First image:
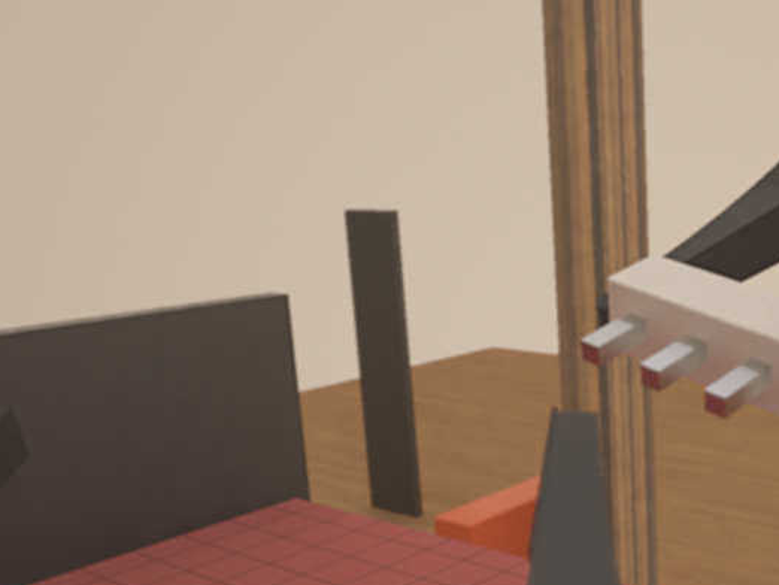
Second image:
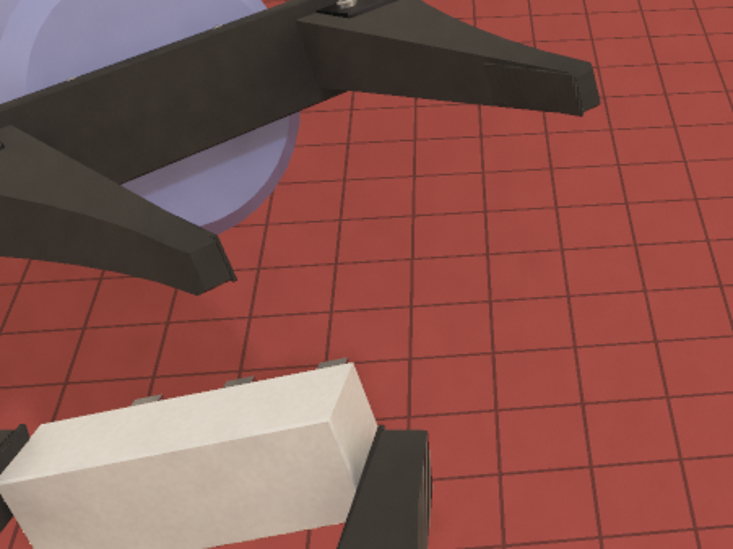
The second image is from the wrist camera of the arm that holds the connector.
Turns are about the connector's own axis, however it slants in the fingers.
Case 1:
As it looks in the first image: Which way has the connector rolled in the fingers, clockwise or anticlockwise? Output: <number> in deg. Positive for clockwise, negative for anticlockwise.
13
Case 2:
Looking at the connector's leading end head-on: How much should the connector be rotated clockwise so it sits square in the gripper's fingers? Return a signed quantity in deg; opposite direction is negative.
-13
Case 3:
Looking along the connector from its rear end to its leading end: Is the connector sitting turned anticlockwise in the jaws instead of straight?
yes
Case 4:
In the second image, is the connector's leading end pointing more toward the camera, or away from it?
away
